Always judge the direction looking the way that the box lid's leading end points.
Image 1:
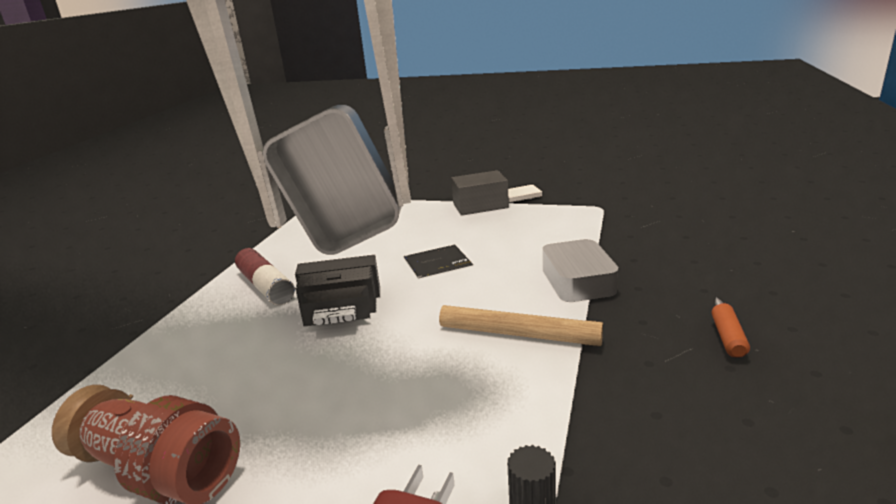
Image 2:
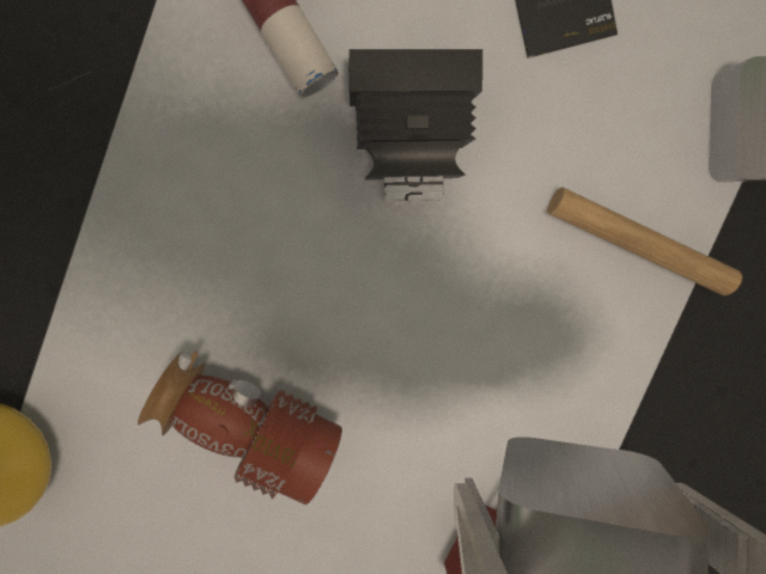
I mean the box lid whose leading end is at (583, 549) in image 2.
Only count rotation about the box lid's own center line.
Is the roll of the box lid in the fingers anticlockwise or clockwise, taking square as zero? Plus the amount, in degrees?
17° clockwise
